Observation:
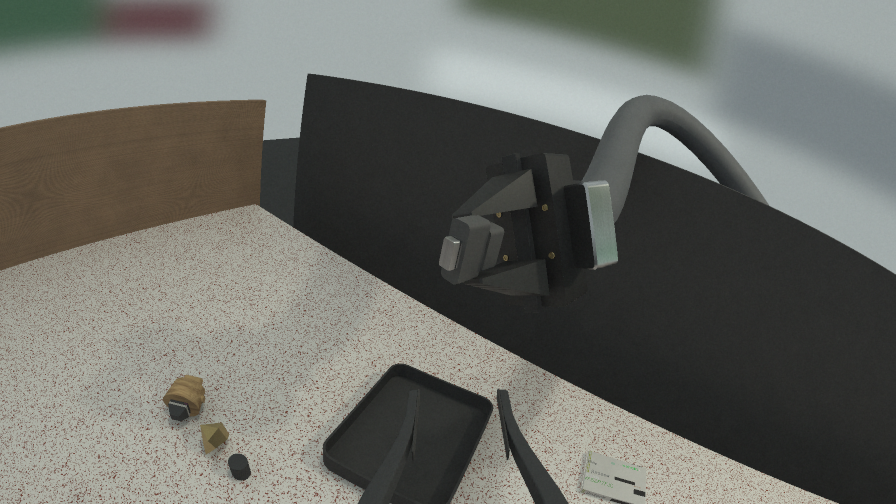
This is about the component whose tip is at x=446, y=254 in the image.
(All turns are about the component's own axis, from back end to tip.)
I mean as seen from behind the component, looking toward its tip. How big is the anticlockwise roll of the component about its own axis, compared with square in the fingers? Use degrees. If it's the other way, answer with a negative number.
28

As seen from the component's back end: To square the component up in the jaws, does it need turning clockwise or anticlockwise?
Clockwise
